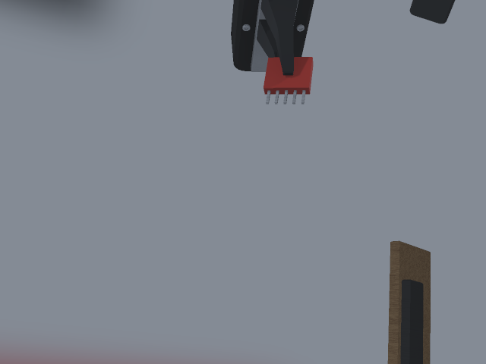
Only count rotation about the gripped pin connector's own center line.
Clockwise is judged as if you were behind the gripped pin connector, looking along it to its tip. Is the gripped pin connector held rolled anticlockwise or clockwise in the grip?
clockwise
